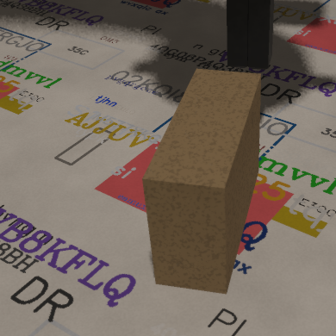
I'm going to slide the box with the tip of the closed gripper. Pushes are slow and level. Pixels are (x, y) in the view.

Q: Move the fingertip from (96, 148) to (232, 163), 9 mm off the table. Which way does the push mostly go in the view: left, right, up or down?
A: right

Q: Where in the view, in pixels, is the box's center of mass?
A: (210, 174)

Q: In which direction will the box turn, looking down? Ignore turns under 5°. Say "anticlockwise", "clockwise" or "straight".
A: clockwise
